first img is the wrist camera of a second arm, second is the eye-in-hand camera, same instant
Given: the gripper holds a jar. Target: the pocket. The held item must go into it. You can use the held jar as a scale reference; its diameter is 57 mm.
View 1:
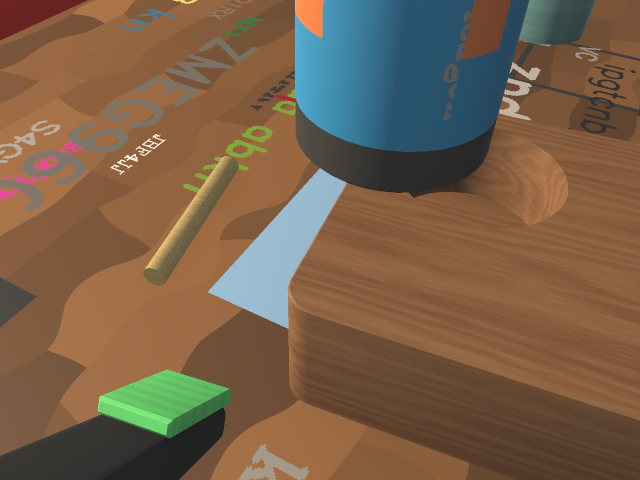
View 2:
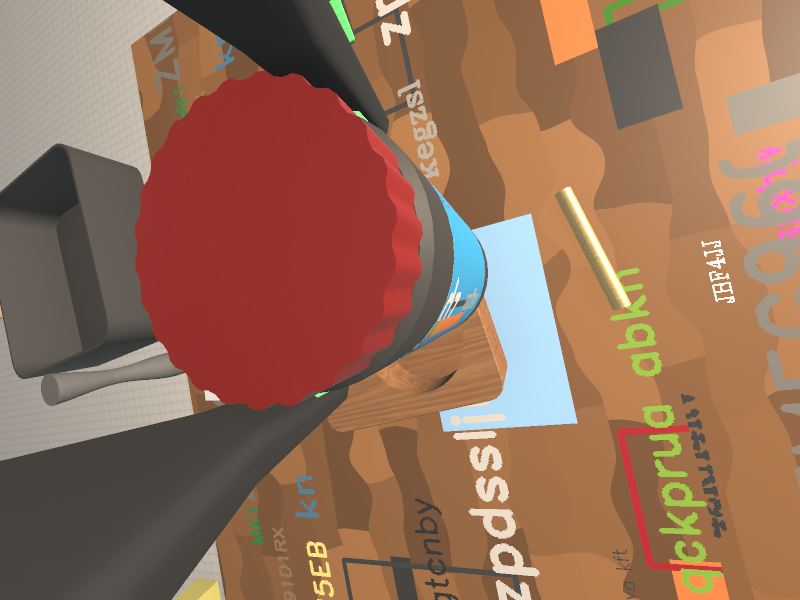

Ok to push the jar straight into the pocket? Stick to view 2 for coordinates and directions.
Not yet. Move the jar 32.3 mm toward the bottom of the picture and 23.4 mm away from the viewer. Then slide it straight in.
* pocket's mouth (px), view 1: x=480, y=171
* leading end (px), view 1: x=390, y=136
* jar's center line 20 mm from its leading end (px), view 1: x=398, y=75
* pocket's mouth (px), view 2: x=411, y=341
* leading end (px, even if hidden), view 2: x=426, y=274
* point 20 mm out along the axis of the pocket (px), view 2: x=398, y=346
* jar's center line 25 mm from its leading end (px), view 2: x=409, y=271
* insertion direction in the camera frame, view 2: [0.35, -0.03, 0.94]
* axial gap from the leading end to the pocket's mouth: 24.9 mm
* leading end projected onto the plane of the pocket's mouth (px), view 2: x=439, y=276
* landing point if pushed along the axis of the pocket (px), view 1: x=382, y=200
